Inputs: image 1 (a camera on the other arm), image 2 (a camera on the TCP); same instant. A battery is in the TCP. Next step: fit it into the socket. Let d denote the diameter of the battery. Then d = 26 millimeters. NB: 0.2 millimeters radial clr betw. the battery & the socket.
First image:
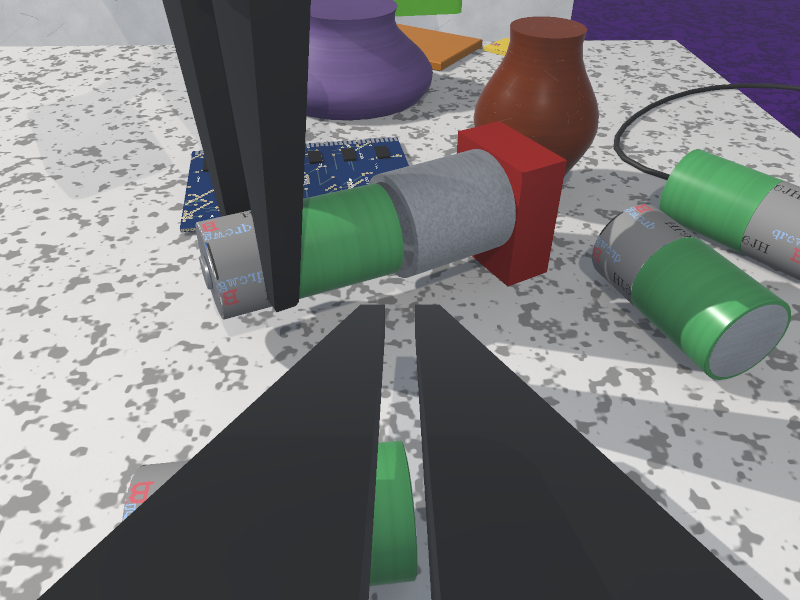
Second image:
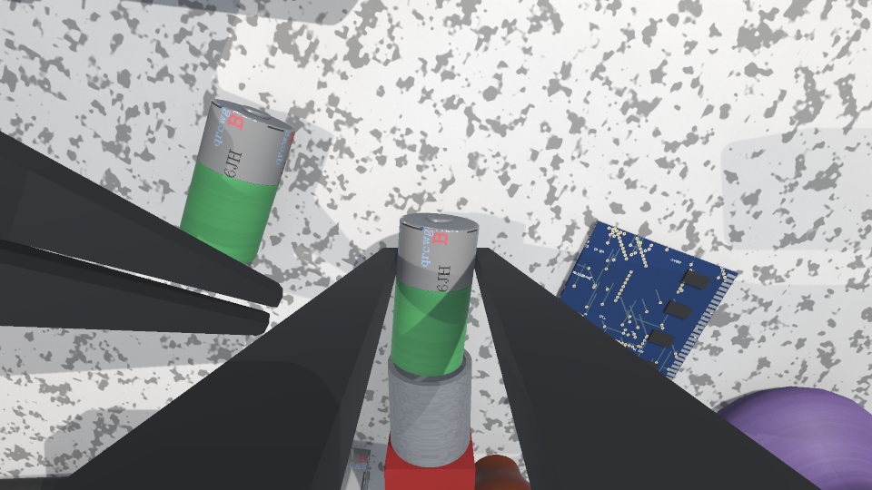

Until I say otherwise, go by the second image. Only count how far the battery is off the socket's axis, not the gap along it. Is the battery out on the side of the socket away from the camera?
No
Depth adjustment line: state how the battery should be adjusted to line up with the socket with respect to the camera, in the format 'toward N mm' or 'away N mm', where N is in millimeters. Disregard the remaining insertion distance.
away 1 mm
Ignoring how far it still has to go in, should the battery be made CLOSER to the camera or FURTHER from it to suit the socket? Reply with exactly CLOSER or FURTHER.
FURTHER
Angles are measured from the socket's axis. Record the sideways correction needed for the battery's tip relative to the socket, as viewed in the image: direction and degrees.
Right, 5°
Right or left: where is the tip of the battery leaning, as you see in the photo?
left
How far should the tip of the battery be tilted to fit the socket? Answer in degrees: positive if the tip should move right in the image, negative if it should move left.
+5°
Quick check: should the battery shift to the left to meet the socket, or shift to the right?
It should shift to the right.
